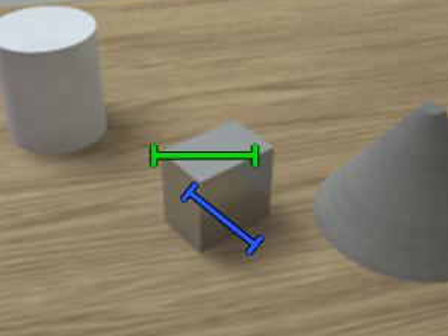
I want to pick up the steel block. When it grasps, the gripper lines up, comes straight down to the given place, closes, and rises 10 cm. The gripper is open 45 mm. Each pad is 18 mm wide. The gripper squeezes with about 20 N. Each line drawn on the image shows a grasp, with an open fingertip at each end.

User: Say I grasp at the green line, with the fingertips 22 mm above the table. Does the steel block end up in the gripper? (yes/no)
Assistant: no
